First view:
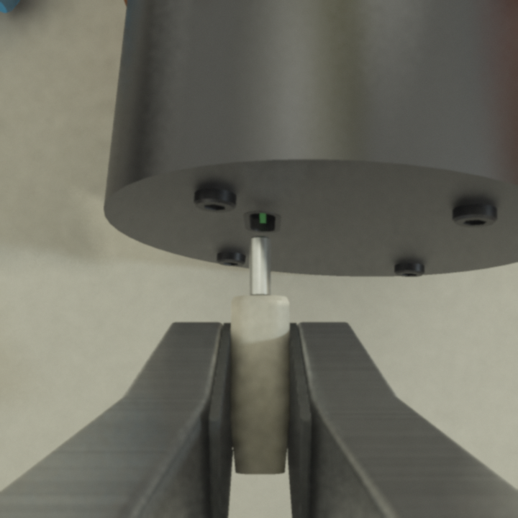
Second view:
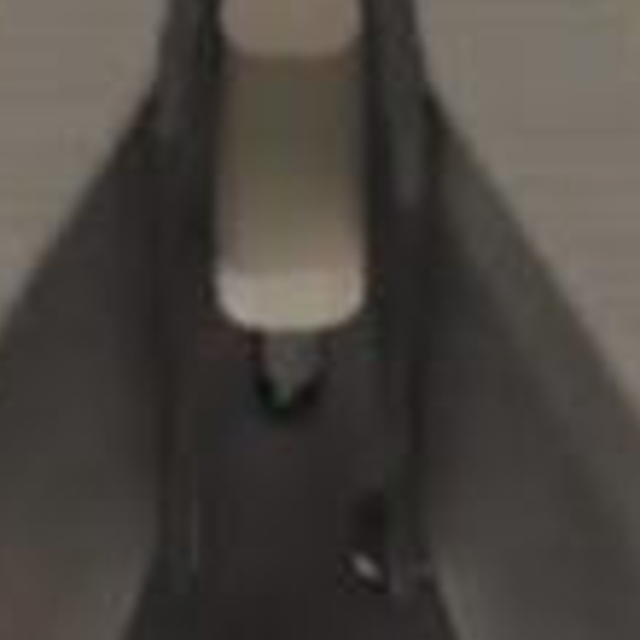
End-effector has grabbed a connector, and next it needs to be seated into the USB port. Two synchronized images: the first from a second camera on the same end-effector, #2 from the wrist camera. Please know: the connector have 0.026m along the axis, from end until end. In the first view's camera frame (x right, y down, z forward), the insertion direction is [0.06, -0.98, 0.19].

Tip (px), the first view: (260, 243)
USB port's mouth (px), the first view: (262, 222)
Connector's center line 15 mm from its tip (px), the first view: (260, 369)
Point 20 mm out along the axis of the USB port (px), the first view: (251, 390)
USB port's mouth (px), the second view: (285, 334)
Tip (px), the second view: (290, 310)
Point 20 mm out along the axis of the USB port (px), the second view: (313, 98)
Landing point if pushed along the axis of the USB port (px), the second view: (287, 337)
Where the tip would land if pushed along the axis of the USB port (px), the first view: (261, 222)
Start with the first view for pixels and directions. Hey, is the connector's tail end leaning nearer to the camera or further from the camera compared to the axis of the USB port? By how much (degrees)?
0°
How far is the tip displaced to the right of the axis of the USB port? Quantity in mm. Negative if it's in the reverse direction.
0
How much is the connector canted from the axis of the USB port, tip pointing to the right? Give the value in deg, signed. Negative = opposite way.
-4
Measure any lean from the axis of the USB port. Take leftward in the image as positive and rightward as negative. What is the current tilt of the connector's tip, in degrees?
4°
